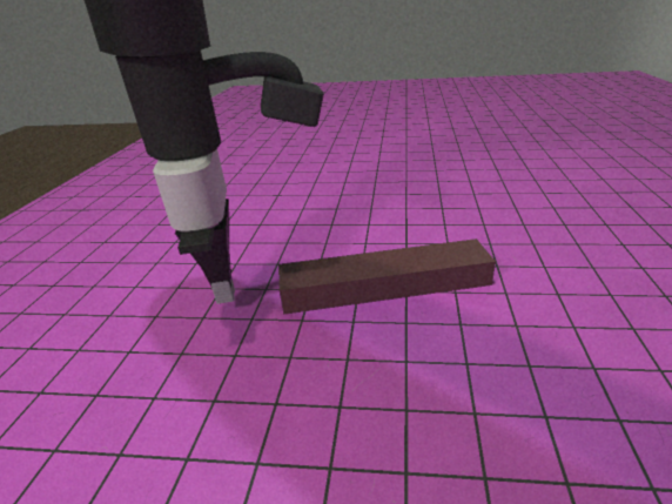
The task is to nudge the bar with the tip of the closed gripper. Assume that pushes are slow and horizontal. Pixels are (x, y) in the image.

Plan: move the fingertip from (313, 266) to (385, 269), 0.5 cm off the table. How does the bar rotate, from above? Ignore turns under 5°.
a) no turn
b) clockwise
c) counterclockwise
a
